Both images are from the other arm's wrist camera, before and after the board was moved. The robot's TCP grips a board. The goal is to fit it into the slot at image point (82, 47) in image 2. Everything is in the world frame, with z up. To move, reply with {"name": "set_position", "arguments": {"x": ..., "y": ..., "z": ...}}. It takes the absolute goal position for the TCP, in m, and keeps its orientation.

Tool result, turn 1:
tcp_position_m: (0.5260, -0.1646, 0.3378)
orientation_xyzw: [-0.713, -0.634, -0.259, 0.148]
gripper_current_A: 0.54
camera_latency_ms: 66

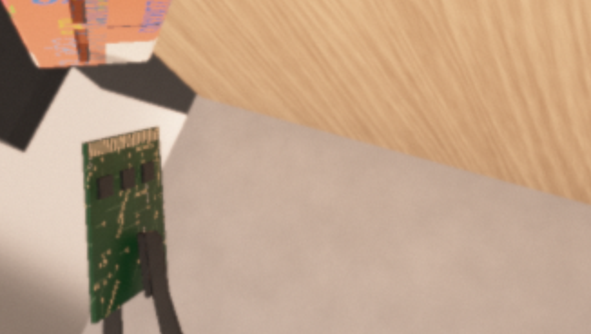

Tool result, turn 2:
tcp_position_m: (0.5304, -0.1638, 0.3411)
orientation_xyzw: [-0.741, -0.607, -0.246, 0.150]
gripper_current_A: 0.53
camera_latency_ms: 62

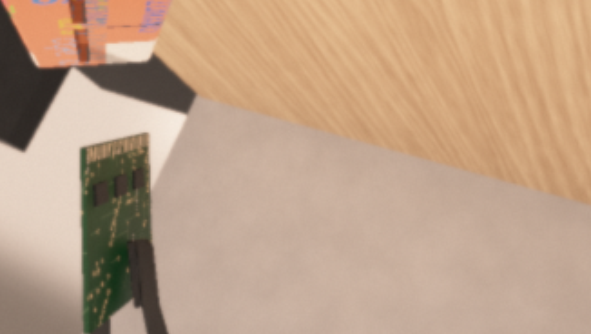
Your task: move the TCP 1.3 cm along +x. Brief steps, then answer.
Now at (0.5304, -0.1638, 0.3411)
Move by (0.0130, 0.0000, 0.0000)
x: 0.5304 + 0.0130 = 0.5434
y: -0.1638 + 0.0000 = -0.1638
z: 0.3411 + 0.0000 = 0.3411
Answer: {"name": "set_position", "arguments": {"x": 0.5434, "y": -0.1638, "z": 0.3411}}
